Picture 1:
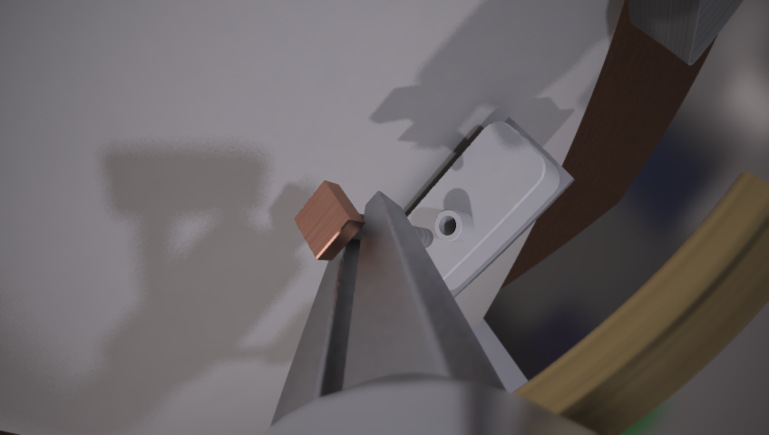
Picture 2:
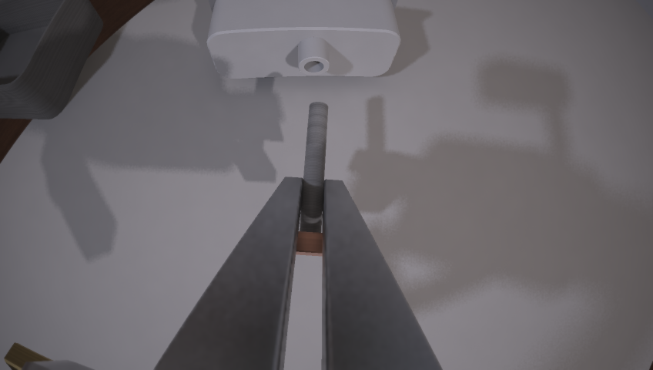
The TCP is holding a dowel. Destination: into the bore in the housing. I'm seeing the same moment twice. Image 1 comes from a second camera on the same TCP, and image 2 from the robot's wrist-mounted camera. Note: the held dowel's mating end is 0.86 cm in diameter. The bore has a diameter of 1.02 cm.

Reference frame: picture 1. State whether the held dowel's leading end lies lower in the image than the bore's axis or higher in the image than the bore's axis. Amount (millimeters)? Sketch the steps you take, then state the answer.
Tip at (424, 238), bore at (447, 225)
Gap along the axis ≈ 29.1 mm
Pushed straight in, it lands at (457, 240)
Its miss has a component of 13.6 px toward the bottom of the picture
Scale that way ≈ 1.99 px/mm
Offset = 13.6 / 1.99 = 6.8 mm
So: 6.8 mm lower
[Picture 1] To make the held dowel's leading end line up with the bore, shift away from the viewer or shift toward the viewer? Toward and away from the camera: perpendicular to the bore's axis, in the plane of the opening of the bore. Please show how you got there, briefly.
Picture 1: tip at (424, 238), bore at (447, 225)
Picture 2: tip at (318, 106), bore at (314, 66)
Let g be the gap along the axis, d the offset away from picture 1's camera, and s the offset downward in picture 1
s ≈ 6.8 mm
In picture 1 it looks 9.2 mm out along the axis: 0.51 g + 0.86 d - 0.03 s = 9.2
In picture 2 it looks 18.1 mm out along the axis: 0.81 g + 0.46 d - 0.37 s = 18.1
Solving: g = 29.0 mm, d = -6.3 mm
So: away
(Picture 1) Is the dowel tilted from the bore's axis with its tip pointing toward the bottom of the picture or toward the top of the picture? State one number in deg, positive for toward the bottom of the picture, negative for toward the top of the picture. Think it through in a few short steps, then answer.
Tip at (424, 238)
50 mm back along its center line: (351, 225)
If it were straight, that would be at (340, 233)
The difference has a component of 9.1 px toward the top of the picture
At about 3.05 px/mm, that's 9.1 / 3.05 = 3.0 mm
Its rear end leans asin(3.0 / 50) = 3° that way, so its tip points toward the bottom of the picture
So: 3
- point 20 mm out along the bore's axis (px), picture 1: (425, 223)
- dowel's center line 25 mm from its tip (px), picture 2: (315, 158)
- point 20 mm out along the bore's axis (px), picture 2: (315, 99)
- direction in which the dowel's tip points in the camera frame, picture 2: [0.05, -0.96, 0.29]
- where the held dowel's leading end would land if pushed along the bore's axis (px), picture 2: (316, 56)
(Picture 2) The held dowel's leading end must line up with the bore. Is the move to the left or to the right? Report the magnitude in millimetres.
1.4 mm left
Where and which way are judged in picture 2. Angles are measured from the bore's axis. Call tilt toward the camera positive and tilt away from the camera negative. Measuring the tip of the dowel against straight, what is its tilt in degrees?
-2°
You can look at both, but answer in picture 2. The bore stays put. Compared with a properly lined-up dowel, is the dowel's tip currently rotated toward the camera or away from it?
The tip is rotated 2° away from the camera.
